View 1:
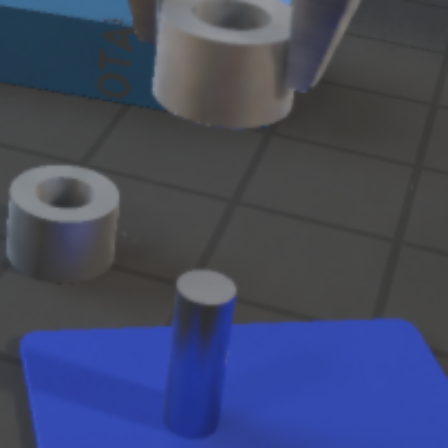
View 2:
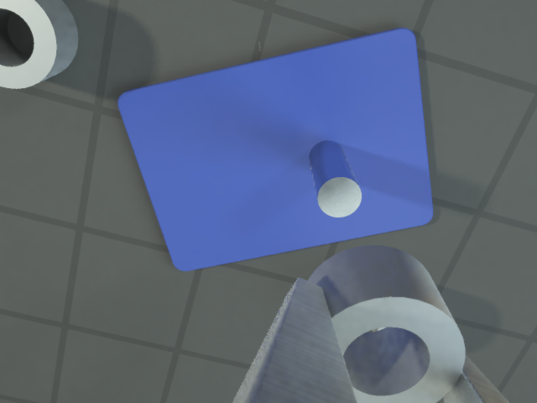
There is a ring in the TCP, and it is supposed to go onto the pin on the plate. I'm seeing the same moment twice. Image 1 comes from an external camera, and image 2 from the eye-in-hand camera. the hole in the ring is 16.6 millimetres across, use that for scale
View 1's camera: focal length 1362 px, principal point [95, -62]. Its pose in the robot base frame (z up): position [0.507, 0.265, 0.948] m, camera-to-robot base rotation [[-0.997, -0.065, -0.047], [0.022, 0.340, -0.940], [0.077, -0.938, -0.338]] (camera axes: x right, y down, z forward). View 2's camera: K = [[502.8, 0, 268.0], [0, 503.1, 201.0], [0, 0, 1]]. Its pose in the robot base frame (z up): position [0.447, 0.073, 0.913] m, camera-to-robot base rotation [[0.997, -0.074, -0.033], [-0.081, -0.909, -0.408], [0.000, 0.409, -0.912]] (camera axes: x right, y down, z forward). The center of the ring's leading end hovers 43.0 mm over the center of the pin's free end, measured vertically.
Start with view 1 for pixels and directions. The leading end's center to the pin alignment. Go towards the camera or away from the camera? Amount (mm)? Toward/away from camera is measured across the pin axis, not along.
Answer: 6.6 mm towards
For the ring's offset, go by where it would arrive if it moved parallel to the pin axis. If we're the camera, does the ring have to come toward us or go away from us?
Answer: toward us
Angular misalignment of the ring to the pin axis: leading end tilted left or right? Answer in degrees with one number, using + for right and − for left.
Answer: 0
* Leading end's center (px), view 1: [222, 96]
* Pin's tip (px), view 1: [206, 286]
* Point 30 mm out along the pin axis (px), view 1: [221, 166]
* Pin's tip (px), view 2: [339, 197]
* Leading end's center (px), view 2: [367, 302]
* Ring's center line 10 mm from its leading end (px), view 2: [376, 331]
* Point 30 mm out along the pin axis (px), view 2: [355, 247]
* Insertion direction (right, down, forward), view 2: [0.00, -0.41, 0.91]
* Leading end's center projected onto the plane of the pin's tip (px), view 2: [341, 217]
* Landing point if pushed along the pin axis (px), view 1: [201, 269]
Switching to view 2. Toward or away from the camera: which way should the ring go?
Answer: Toward the camera
